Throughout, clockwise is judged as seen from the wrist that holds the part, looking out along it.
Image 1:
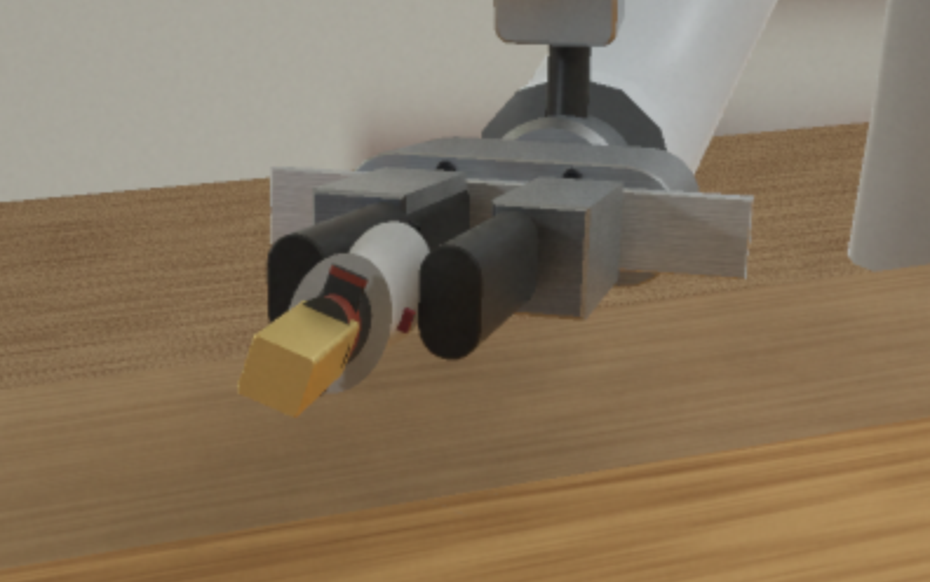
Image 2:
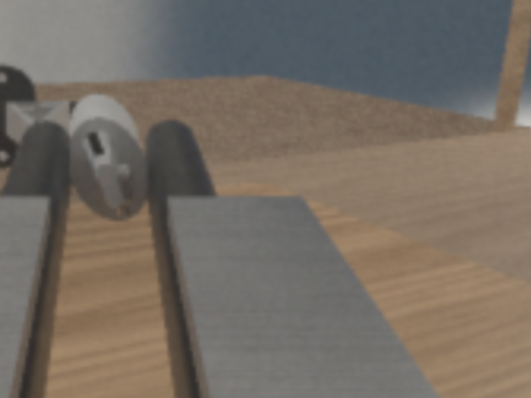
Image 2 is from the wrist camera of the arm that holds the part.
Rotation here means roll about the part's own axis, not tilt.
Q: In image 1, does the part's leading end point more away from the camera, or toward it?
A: toward

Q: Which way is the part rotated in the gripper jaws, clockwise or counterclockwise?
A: counterclockwise

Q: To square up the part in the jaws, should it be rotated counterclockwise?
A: no
